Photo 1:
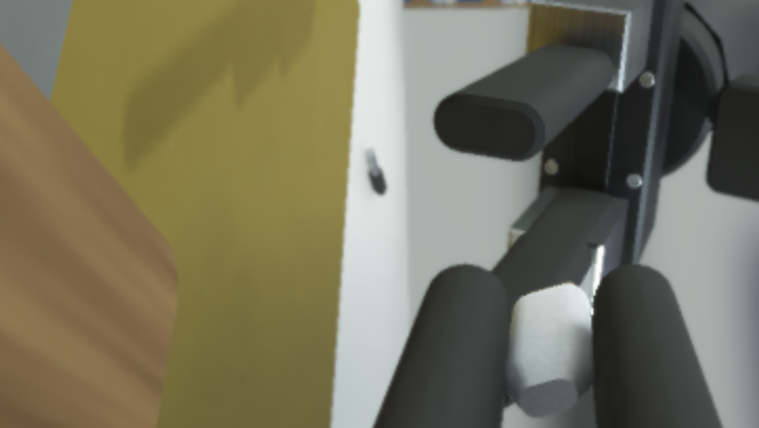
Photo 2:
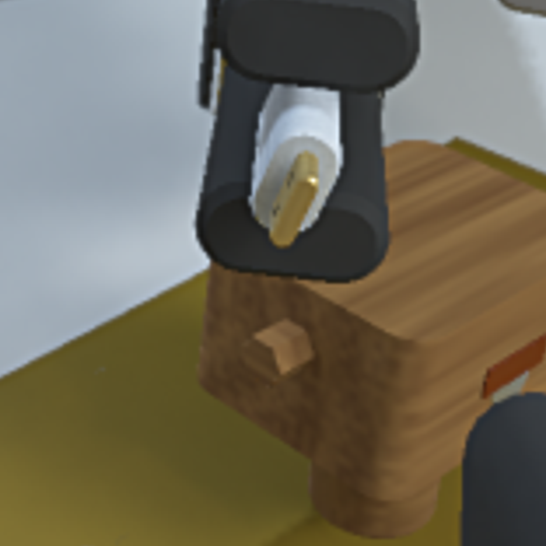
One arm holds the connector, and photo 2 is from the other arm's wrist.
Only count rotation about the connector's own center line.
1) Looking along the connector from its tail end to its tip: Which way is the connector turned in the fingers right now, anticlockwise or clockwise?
Anticlockwise
